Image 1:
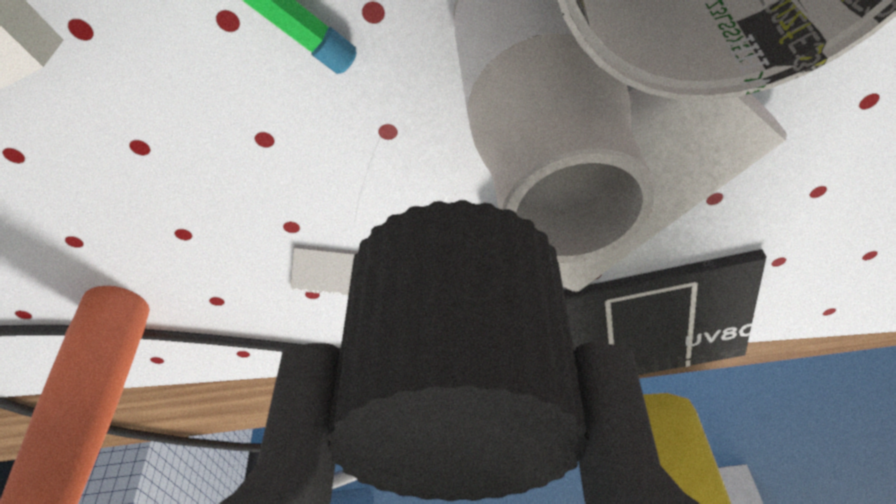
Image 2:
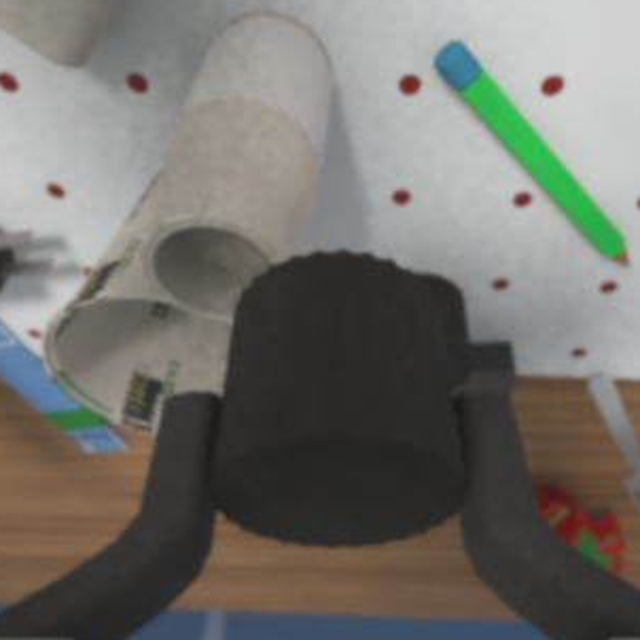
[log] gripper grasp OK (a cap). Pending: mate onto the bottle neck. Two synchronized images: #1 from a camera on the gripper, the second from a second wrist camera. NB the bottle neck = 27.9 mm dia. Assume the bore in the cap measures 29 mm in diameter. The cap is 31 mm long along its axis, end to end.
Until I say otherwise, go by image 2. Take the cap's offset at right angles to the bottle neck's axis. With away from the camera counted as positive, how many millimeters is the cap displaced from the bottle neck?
-5.8 mm

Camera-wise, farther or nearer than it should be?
Nearer

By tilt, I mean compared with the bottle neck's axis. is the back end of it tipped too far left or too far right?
right

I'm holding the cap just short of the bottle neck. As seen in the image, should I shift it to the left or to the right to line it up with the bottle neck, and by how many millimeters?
To the left, 22.4 mm

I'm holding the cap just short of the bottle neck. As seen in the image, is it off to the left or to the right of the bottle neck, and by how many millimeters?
To the right, 22.4 mm
